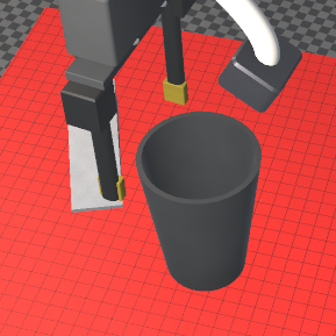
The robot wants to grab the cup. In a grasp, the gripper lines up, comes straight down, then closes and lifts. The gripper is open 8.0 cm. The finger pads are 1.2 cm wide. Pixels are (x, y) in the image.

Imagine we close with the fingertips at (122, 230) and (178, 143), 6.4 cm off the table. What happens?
A finger catches its edge, and pushes it aside.
